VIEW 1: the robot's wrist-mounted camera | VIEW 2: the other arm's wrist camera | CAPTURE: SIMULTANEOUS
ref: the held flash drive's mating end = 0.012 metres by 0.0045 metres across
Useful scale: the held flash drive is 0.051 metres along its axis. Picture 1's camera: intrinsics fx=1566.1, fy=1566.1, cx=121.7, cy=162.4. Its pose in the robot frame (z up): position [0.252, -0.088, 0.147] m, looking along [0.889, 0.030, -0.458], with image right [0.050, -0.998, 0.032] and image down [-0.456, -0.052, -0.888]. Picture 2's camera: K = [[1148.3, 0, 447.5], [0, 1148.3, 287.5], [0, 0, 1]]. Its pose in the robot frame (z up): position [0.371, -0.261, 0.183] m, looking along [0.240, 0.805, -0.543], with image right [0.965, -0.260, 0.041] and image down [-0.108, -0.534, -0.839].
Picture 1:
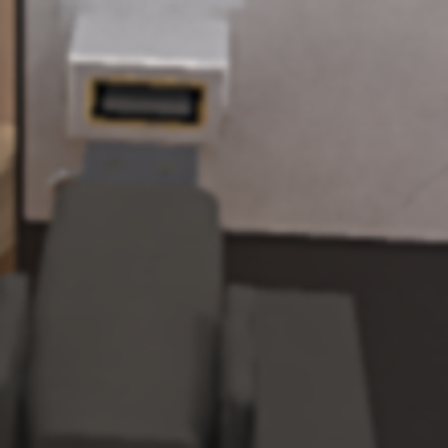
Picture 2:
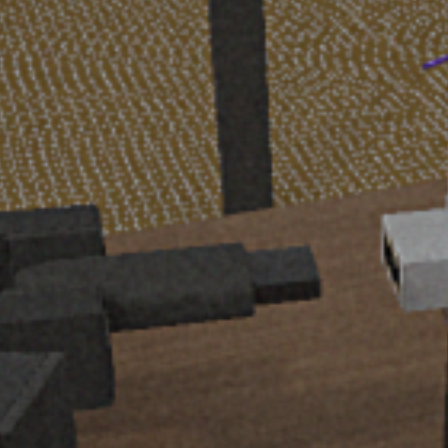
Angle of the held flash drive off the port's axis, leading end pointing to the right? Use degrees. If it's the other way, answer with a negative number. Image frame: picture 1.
0.0
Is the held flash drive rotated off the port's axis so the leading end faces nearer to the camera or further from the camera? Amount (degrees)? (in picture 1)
0.0 degrees
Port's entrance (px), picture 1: (146, 102)
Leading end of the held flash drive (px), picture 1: (141, 160)
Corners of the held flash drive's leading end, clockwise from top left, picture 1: (85, 138), (199, 144), (197, 182), (84, 176)
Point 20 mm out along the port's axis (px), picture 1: (139, 185)
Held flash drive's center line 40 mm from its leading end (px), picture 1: (122, 381)
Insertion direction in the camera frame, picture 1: [0.05, -0.46, 0.89]
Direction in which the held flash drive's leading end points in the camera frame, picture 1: [0.05, -0.46, 0.89]
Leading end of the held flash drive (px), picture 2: (315, 271)
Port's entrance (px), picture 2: (391, 262)
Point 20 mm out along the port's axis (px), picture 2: (283, 274)
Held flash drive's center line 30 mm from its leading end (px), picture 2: (146, 289)
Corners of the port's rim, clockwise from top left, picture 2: (384, 233), (399, 268), (399, 292), (384, 256)
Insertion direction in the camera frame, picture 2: [0.96, -0.11, 0.24]
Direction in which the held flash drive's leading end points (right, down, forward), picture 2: [0.96, -0.11, 0.24]
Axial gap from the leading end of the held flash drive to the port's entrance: 14.1 mm
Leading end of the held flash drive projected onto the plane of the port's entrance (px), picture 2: (391, 263)
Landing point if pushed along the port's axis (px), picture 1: (146, 104)
